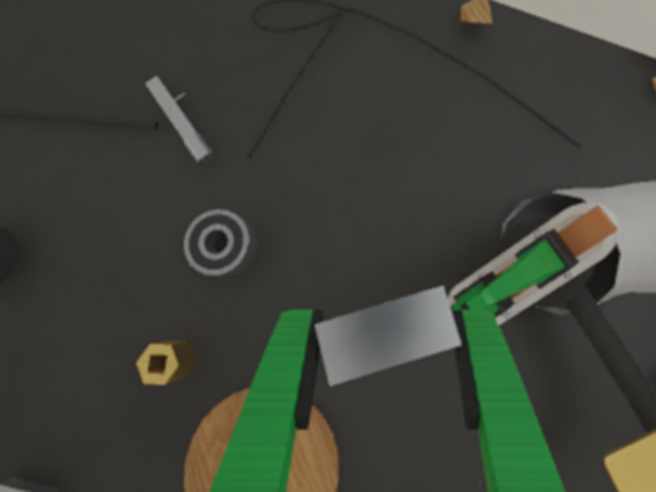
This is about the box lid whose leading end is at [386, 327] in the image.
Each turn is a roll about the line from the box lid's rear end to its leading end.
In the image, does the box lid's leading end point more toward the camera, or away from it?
away

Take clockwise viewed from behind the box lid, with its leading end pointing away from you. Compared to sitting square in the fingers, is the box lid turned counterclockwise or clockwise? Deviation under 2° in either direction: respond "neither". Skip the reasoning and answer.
counterclockwise

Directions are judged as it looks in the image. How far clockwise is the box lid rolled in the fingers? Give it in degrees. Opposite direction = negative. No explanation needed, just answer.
-16

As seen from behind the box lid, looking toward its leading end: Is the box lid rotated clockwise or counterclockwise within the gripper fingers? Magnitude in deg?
16° counterclockwise

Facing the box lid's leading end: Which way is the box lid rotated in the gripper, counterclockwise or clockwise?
clockwise
